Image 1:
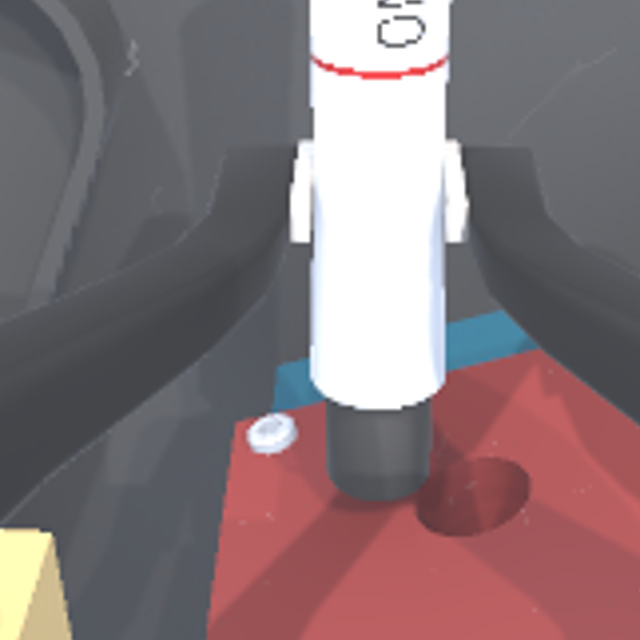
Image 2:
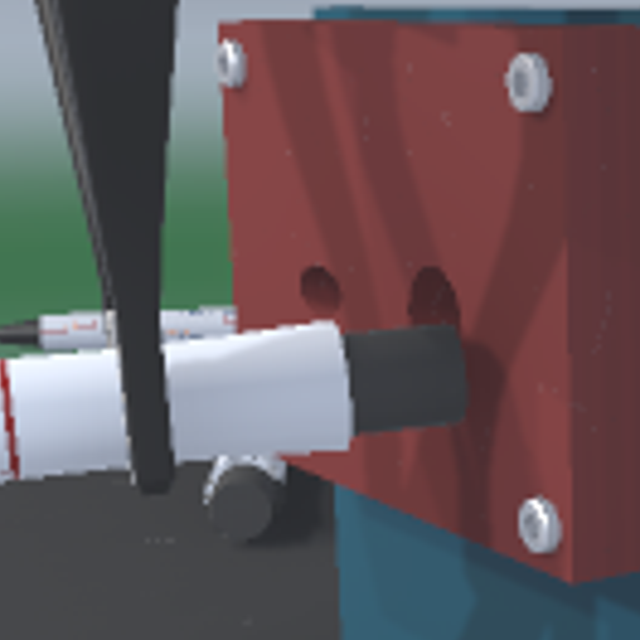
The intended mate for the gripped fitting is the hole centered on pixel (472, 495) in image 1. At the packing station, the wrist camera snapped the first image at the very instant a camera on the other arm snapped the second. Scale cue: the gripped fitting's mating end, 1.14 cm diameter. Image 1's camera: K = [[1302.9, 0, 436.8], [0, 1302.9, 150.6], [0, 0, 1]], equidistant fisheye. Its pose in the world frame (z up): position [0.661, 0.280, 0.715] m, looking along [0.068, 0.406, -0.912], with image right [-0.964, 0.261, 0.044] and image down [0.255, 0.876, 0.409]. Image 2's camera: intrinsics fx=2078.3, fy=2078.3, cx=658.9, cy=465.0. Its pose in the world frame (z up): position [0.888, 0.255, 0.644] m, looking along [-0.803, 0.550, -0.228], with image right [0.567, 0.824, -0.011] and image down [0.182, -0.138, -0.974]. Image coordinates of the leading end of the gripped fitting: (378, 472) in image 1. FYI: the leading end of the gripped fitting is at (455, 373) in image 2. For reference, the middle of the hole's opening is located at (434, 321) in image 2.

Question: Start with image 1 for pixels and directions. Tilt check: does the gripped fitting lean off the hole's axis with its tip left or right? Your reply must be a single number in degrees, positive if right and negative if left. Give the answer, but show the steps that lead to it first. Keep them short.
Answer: Tip at (378, 472)
50 mm back along its center line: (379, 35)
If it were straight, that would be at (228, 61)
The difference has a component of 152.1 px right
At about 10.68 px/mm, that's 152.1 / 10.68 = 14.2 mm
Its back end leans asin(14.2 / 50) = 16° that way, so its tip points left
So: -16
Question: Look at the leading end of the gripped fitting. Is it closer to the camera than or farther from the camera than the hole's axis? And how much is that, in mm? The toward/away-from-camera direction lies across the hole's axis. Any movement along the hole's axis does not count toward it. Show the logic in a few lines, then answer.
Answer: Image 1: tip at (378, 472), hole at (472, 495)
Image 2: tip at (455, 373), hole at (434, 321)
Let g be the gap along the axis, d the offset away from image 1's camera, and s the offset to the right in image 1
s ≈ -8.8 mm
In image 1 it looks 5.7 mm out along the axis: 0.78 g + 0.63 d + 0.03 s = 5.7
In image 2 it looks 6.1 mm across the axis (down is positive): 1.0 d = 6.1
Solving: g = 2.7 mm, d = 6.1 mm
So: Farther, 6.1 mm
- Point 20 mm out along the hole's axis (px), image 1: (423, 347)
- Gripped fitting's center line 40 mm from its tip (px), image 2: (89, 411)
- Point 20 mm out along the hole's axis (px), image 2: (275, 339)
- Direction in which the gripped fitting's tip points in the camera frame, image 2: [0.95, -0.11, 0.29]
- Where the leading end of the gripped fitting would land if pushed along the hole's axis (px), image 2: (477, 370)
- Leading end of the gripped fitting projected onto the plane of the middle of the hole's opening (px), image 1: (385, 490)
